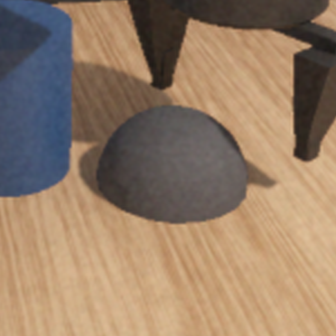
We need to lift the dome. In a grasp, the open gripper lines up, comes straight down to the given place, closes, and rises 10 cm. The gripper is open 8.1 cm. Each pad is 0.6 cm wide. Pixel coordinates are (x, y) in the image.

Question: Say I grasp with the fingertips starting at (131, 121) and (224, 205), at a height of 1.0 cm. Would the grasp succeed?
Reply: Yes.
